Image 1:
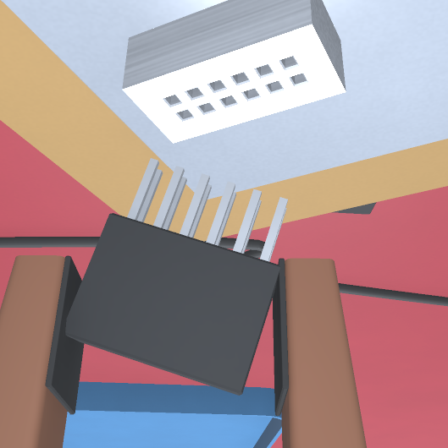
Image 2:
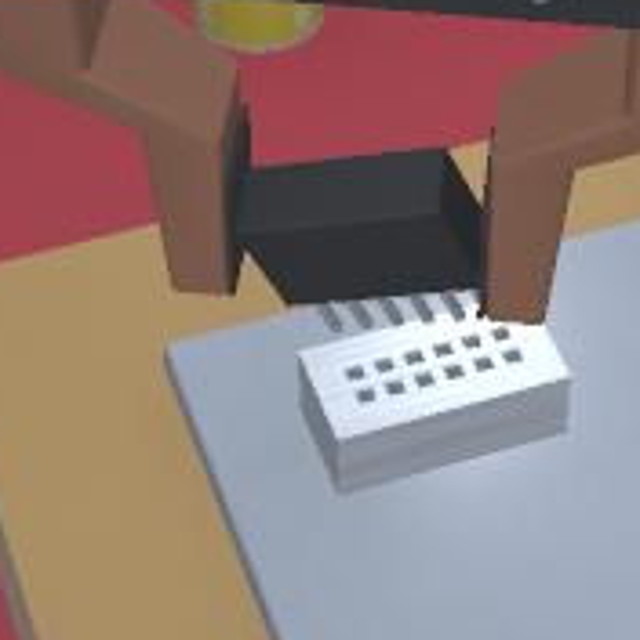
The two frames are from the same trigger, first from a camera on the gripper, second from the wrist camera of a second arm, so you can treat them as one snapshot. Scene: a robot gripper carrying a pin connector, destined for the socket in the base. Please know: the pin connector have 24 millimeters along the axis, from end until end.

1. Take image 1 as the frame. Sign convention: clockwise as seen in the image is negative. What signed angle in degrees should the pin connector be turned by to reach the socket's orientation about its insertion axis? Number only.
27
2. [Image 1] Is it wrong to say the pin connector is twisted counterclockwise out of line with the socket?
Yes
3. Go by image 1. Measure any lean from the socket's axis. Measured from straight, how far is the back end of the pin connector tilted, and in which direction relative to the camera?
13°, away from the camera
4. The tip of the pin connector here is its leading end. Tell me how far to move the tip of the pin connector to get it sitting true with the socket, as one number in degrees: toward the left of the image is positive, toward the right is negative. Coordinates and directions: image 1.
18°
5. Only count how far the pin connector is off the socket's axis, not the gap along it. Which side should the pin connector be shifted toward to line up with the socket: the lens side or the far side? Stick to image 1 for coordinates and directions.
the lens side
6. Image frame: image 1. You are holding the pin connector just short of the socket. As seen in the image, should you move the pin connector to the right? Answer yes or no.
Yes
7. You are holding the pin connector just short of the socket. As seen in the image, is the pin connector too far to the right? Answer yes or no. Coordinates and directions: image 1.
No
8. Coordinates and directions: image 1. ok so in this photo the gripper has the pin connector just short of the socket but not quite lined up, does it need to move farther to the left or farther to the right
farther to the right
